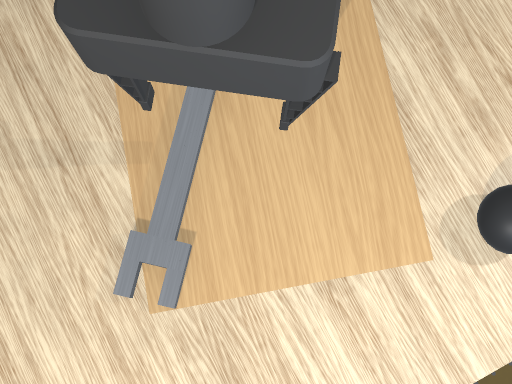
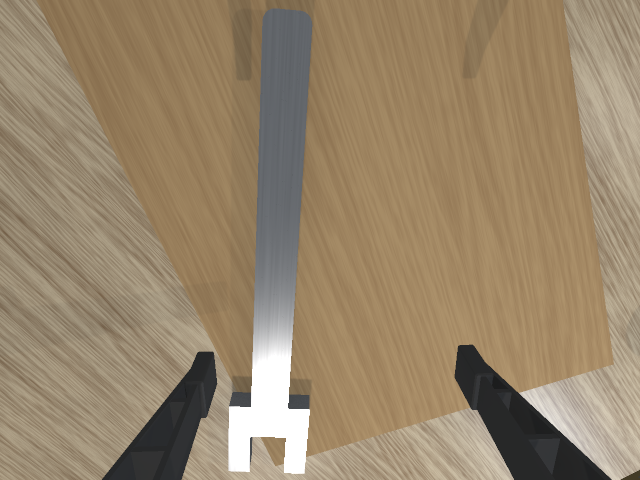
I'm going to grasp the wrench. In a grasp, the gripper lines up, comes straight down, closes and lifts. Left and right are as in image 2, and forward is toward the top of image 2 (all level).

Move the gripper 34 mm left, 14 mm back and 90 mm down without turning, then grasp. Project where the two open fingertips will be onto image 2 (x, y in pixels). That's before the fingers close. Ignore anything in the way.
(192, 297) and (349, 293)

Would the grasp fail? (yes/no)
no

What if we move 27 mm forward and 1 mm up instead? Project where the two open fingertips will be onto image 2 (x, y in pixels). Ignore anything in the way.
(209, 308) and (464, 302)

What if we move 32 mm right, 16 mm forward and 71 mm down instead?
(298, 262) and (472, 258)
